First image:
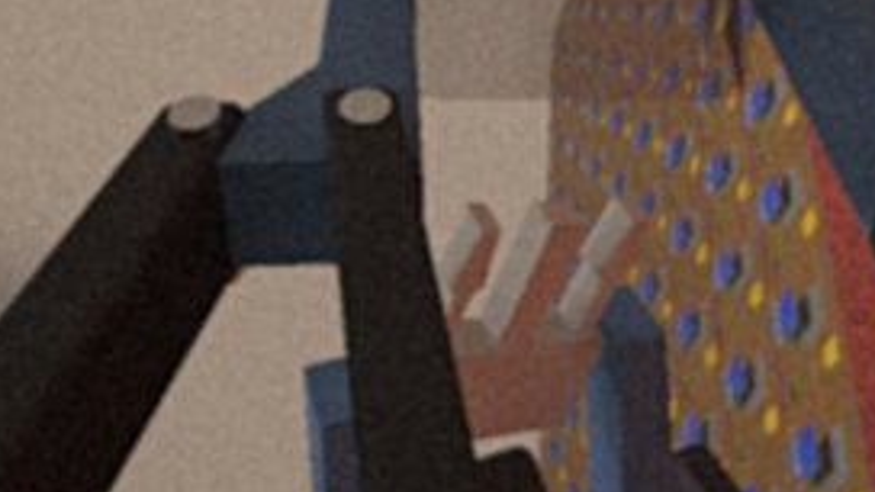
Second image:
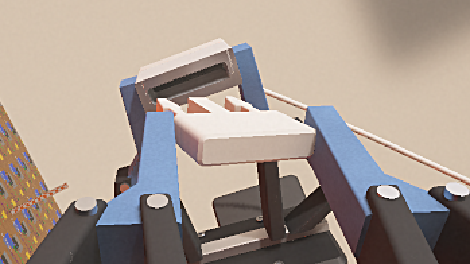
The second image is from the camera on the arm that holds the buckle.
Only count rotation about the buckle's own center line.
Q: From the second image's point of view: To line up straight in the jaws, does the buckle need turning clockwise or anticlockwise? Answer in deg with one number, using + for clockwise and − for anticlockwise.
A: -5

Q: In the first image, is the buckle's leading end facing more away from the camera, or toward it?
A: Toward

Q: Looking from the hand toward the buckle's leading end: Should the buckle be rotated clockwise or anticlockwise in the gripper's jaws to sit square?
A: Anticlockwise

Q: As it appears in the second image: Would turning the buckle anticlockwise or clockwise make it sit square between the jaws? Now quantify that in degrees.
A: Anticlockwise, 5°
